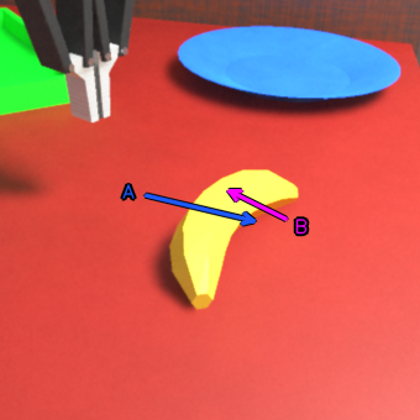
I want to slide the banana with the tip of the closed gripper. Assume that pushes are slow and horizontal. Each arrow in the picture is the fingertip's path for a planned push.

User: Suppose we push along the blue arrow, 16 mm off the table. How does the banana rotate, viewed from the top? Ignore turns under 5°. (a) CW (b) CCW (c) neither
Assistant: a
